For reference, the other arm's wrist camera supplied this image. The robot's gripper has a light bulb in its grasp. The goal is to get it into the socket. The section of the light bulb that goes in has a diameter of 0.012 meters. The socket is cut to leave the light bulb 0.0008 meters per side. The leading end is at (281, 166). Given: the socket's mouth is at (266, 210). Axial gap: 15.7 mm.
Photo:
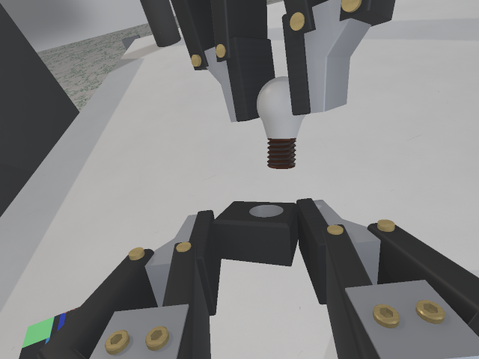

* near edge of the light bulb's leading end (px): (281, 169)
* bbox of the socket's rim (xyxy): [249, 204, 283, 217]
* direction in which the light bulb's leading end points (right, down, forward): [0.02, 0.96, 0.26]
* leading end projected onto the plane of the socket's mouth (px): (282, 201)
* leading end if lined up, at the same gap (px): (263, 172)
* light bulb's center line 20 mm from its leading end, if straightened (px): (278, 117)

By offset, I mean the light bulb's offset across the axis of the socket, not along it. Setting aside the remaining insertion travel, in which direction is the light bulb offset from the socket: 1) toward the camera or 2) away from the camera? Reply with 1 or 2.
2

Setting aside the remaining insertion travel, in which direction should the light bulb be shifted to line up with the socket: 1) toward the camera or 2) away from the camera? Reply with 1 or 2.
1

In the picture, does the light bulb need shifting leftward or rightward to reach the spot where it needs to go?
It needs shifting leftward.

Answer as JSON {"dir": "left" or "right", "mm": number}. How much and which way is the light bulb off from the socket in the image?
{"dir": "right", "mm": 7.1}

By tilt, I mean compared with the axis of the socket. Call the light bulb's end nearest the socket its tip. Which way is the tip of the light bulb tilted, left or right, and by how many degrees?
Left, 4 degrees

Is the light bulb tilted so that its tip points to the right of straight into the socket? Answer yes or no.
no

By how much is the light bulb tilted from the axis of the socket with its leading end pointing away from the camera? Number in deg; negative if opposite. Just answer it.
+1
